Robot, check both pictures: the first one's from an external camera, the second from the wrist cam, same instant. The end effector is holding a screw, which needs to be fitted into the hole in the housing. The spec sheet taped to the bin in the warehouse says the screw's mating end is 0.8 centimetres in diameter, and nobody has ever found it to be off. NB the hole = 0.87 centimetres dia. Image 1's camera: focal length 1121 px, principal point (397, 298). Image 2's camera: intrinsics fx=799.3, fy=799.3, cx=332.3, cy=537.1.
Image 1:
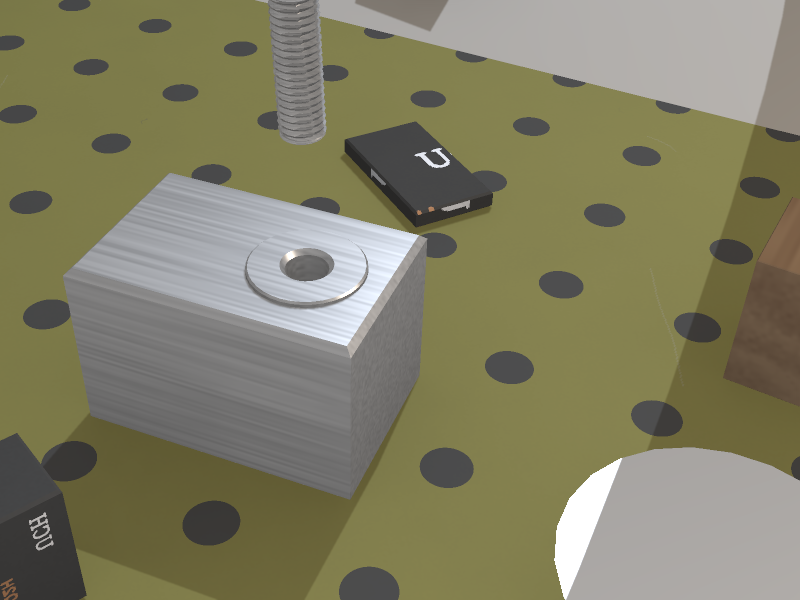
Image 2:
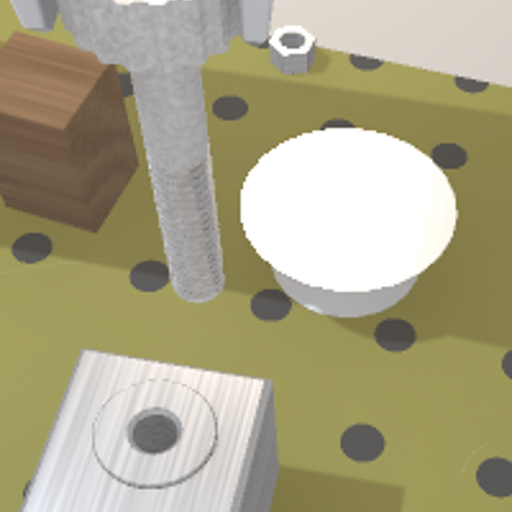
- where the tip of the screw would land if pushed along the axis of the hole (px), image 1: (307, 307)
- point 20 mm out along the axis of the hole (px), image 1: (304, 177)
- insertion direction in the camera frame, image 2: [-0.03, 0.40, 0.91]
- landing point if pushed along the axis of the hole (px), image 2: (222, 416)
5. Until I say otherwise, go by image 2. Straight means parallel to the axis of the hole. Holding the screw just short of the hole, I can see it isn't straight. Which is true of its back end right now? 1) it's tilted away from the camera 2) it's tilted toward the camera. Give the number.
2
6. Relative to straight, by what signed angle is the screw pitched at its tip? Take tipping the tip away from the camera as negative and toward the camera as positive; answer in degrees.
-2°
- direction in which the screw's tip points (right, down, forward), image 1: [0.01, 0.77, 0.64]
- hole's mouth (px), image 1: (306, 264)
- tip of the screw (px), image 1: (302, 133)
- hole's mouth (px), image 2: (154, 430)
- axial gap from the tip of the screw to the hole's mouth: 37.3 mm
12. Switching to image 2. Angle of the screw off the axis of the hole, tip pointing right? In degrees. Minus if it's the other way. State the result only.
-1
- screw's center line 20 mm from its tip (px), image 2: (182, 179)
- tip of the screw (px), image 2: (198, 283)
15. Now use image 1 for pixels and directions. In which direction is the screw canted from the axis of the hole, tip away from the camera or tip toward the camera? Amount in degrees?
away, 1 deg
